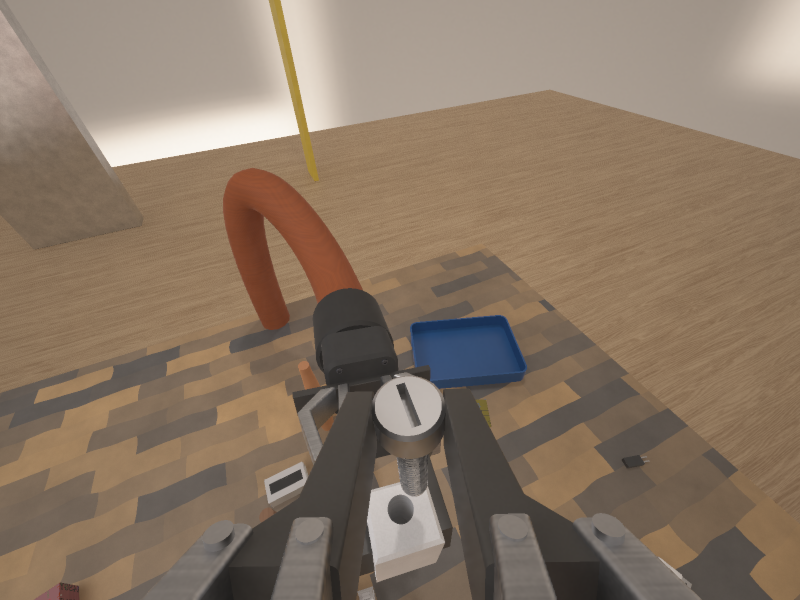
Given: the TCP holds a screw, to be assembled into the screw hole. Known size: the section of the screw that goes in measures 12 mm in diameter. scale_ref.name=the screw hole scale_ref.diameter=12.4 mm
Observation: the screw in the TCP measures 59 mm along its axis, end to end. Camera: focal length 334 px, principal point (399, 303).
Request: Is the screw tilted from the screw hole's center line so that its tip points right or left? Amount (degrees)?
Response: Right, 5 degrees

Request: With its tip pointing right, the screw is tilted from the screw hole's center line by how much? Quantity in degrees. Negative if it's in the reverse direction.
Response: 5

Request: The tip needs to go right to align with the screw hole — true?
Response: No

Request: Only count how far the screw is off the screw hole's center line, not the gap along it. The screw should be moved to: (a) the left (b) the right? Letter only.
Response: a

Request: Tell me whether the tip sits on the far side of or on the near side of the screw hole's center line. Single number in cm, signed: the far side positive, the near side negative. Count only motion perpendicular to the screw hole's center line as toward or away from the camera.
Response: 0.3

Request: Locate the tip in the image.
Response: (414, 481)

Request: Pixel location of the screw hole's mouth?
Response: (400, 509)

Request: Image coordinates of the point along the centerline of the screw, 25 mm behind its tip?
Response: (412, 454)

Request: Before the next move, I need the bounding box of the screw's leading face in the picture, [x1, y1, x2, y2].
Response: [400, 467, 427, 496]

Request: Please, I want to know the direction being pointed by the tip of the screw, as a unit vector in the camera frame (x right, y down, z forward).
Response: [0.06, 0.75, 0.66]

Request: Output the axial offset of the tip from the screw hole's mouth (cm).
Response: 2.6 cm

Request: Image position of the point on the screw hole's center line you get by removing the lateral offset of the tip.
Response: (402, 488)

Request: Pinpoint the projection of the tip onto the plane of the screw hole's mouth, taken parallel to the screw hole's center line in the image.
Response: (410, 503)
